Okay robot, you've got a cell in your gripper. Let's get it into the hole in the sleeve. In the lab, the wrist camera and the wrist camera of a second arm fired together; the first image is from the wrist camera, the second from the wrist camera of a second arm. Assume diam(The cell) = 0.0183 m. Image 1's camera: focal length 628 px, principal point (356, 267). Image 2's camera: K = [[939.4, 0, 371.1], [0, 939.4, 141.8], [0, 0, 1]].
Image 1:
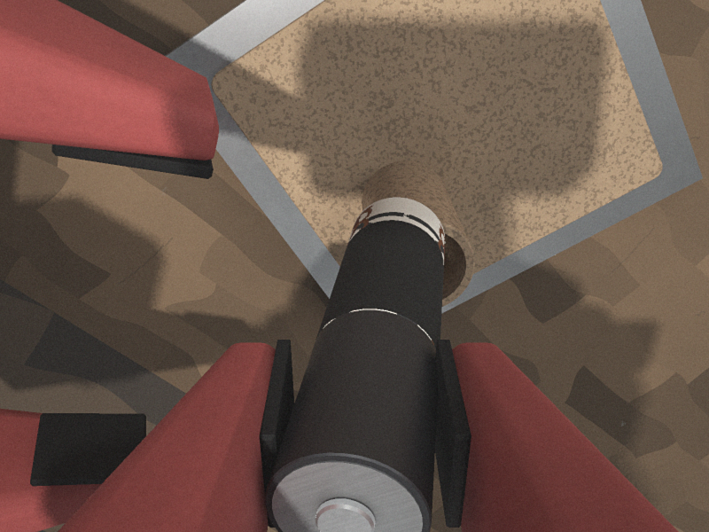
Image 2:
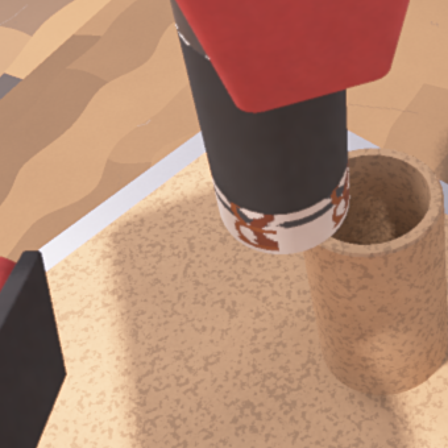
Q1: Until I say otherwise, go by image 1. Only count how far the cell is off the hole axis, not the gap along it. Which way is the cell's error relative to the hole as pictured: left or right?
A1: Left
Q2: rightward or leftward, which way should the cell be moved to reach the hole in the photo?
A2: rightward
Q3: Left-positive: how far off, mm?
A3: 3.5 mm
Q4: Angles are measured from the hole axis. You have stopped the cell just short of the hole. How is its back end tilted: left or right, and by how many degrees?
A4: Left, 10.8°
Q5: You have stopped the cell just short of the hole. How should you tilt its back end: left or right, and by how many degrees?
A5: Right, 10.8°
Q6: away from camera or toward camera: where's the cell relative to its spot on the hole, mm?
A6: toward camera, 15.3 mm
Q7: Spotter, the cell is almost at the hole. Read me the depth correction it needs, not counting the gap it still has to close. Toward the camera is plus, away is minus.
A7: -15.3 mm
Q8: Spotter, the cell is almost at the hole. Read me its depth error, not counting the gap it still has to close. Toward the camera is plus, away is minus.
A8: +15.3 mm
